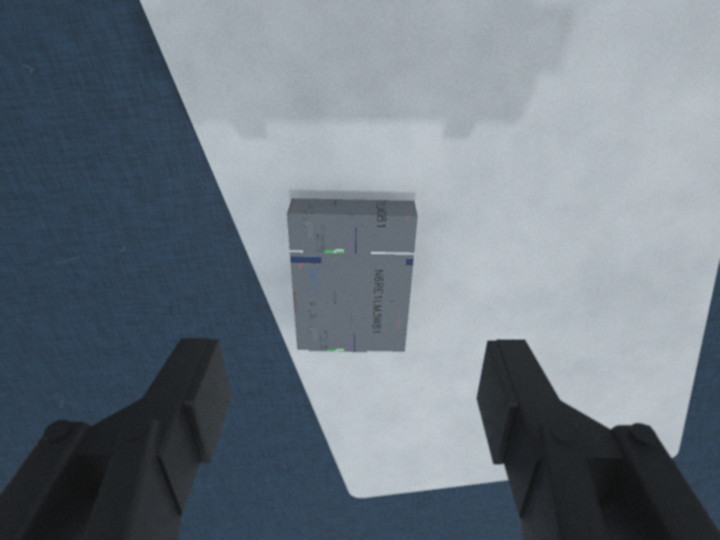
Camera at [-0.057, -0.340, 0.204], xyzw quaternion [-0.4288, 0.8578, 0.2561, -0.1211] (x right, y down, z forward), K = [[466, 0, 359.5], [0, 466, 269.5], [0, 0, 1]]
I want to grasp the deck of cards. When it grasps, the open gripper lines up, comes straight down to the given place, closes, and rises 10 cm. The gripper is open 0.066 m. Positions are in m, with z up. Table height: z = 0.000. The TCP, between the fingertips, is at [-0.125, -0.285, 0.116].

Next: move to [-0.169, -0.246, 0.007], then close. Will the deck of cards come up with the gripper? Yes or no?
Yes

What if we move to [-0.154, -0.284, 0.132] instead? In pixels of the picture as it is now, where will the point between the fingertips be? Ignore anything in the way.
[416, 480]

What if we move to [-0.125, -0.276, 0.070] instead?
[334, 284]
